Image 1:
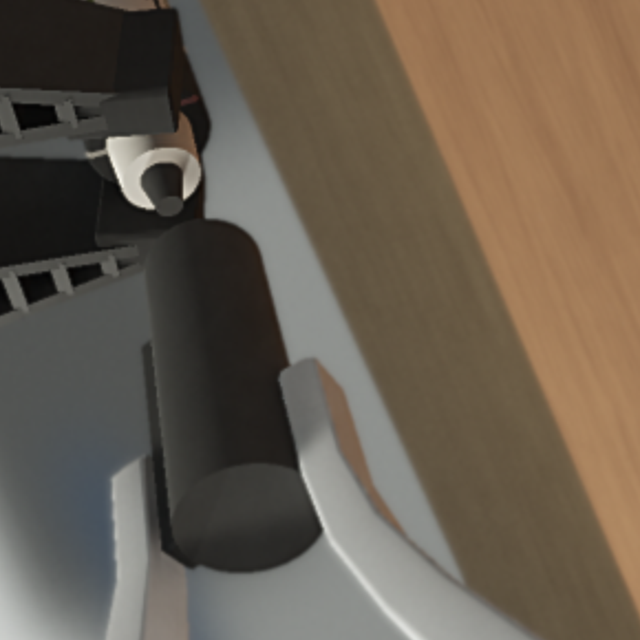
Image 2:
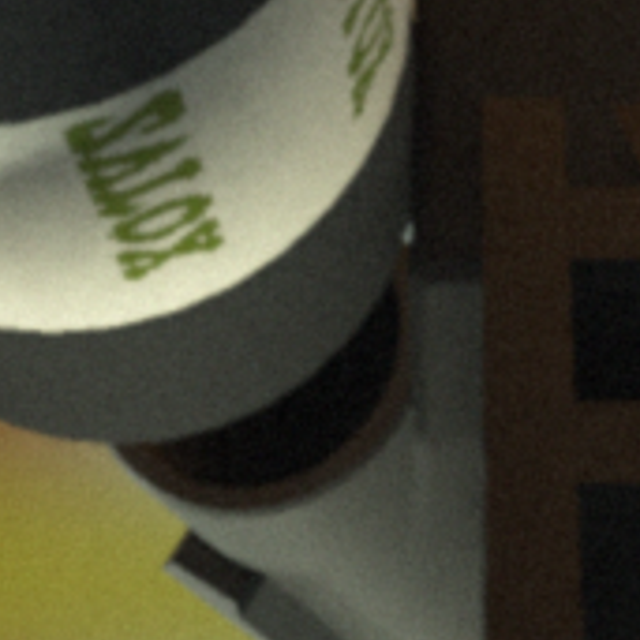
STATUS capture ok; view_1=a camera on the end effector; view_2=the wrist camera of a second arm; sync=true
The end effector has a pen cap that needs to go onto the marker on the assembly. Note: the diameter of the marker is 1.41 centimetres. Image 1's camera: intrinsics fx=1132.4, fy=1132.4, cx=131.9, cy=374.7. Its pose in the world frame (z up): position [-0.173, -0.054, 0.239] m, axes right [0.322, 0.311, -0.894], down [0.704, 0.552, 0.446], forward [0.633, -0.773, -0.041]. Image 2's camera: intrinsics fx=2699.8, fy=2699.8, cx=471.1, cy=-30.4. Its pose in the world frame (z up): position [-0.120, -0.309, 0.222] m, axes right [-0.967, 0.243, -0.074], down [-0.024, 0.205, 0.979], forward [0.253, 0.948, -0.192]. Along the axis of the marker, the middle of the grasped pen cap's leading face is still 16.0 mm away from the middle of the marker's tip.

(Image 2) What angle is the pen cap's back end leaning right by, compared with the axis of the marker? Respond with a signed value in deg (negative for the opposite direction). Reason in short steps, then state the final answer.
Leading end at [254, 339]
30 mm back along its center line: [421, 517]
If it were straight, that would be at [292, 473]
The difference has a component of 107.7 px right
At about 17.42 px/mm, that's 107.7 / 17.42 = 6.2 mm
Its back end leans asin(6.2 / 30) = 12° that way, so its leading end points left
=> 12

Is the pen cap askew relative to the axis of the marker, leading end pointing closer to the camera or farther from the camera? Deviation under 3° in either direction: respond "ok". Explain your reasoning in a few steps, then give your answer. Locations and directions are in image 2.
Leading end at [254, 339]
30 mm back along its center line: [421, 517]
If it were straight, that would be at [292, 473]
The difference has a component of 87.9 px closer to the camera
At about 17.21 px/mm, that's 87.9 / 17.21 = 5.1 mm
Its back end leans asin(5.1 / 30) = 10° that way, so its leading end points farther from the camera
=> Farther

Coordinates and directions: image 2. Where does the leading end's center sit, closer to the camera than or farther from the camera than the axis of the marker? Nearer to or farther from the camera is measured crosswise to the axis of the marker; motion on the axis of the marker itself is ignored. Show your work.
Image 2: leading end at [254, 339], marker at [175, 282]
Image 1: leading end at [203, 268], marker at [170, 206]
Let g be the gap along the axis, d the offset away from image 2's camera, and s the offset to the right in image 2
s ≈ 2.6 mm
In image 2 it looks 3.9 mm out along the axis: 0.3 g - 0.95 d + 0.04 s = 3.9
In image 1 it looks 10.0 mm out along the axis: 0.71 g + 0.28 d - 0.65 s = 10.0
Solving: g = 16.0 mm, d = 1.1 mm
=> Farther
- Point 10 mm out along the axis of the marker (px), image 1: [184, 252]
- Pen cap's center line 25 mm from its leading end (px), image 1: [223, 376]
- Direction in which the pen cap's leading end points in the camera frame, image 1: [-0.05, -0.62, 0.78]
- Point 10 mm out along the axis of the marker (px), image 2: [197, 343]
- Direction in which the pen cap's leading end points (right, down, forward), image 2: [-0.25, -0.46, -0.85]
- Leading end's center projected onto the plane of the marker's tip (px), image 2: [225, 241]
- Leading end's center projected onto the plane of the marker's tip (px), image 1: [179, 193]
